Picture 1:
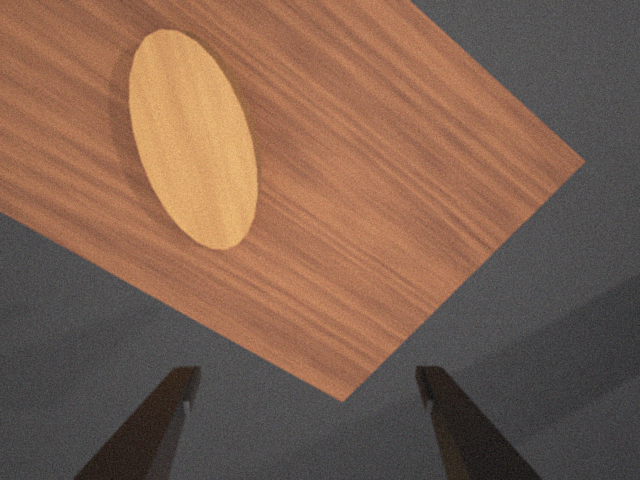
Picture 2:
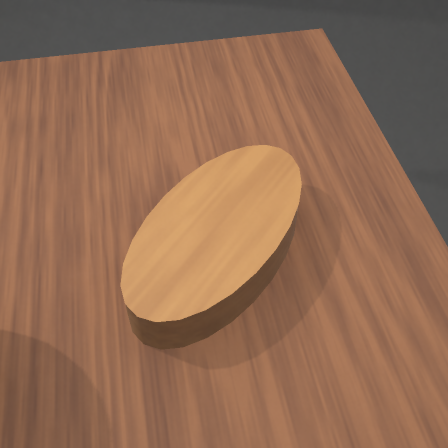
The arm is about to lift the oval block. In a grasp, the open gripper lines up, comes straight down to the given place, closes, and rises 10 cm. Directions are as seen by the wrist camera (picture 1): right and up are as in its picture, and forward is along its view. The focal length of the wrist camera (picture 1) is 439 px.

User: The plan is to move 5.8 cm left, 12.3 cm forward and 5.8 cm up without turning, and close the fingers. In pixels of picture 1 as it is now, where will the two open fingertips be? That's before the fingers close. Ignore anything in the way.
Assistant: (158, 205) and (268, 206)

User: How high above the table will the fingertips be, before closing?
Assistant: 1.0 cm

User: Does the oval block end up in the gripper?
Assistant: Yes

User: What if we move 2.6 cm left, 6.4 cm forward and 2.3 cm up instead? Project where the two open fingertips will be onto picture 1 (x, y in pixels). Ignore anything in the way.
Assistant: (181, 275) and (324, 275)

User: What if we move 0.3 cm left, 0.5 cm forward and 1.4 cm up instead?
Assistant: (197, 319) and (403, 319)

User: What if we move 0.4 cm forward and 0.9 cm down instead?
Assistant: (204, 396) and (412, 395)

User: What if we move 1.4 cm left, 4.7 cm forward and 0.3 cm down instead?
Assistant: (197, 344) and (354, 343)

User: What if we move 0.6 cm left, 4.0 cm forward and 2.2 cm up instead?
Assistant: (212, 283) and (376, 283)

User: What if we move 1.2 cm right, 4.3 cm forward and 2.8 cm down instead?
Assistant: (262, 409) and (422, 408)

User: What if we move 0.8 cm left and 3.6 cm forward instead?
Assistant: (205, 342) and (373, 342)

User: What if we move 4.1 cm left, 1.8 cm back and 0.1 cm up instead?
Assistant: (18, 387) and (269, 386)
